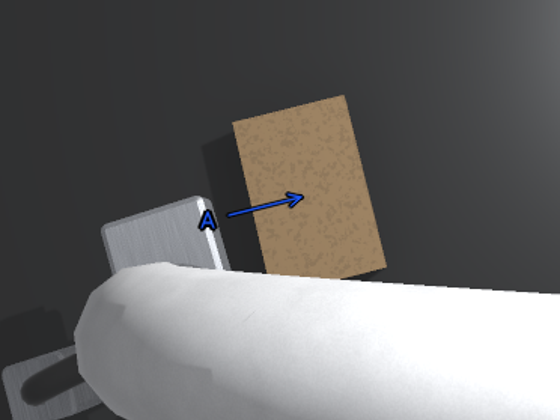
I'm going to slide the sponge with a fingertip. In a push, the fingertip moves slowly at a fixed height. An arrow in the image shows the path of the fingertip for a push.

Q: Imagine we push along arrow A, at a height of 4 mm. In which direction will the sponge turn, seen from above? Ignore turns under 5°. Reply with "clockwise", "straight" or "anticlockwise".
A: straight
